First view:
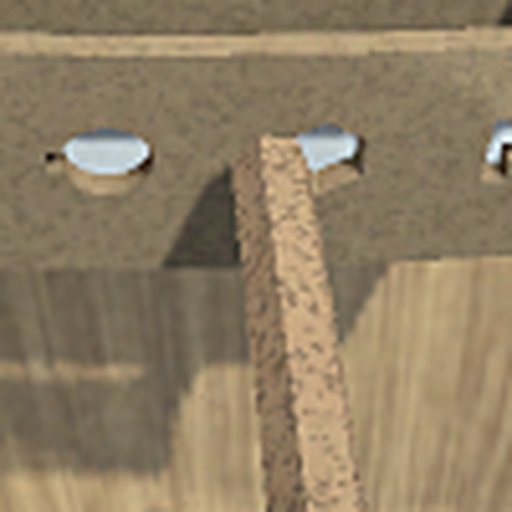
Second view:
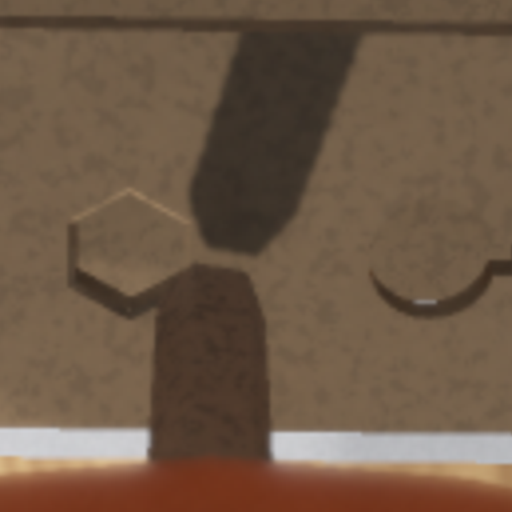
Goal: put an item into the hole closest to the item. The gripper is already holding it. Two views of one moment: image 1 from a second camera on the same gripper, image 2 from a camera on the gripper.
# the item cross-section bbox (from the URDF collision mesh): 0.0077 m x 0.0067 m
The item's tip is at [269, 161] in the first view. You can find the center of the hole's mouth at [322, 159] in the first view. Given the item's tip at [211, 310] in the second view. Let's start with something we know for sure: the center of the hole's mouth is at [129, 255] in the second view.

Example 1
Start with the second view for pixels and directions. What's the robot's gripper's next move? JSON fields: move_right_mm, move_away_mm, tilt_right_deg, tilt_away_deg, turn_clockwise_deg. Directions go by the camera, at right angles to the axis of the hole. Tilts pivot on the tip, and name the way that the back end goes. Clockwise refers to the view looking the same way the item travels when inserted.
{"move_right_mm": -5.9, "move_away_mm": -2.5, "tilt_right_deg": 0, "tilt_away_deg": 0, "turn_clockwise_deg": 20}
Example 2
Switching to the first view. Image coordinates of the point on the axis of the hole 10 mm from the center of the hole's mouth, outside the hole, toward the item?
[336, 231]
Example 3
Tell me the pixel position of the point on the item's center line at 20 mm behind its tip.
[292, 321]
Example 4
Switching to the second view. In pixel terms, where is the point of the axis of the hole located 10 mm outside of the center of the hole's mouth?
[123, 313]
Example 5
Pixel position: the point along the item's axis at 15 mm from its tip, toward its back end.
[211, 406]
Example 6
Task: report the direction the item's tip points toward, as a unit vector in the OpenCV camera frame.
[0.00, -0.48, 0.88]
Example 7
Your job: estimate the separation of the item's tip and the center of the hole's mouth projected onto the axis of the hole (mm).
3.0 mm
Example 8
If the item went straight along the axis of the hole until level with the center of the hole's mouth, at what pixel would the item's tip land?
[211, 292]
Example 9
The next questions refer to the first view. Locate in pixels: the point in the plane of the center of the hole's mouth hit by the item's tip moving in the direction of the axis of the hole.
[266, 141]
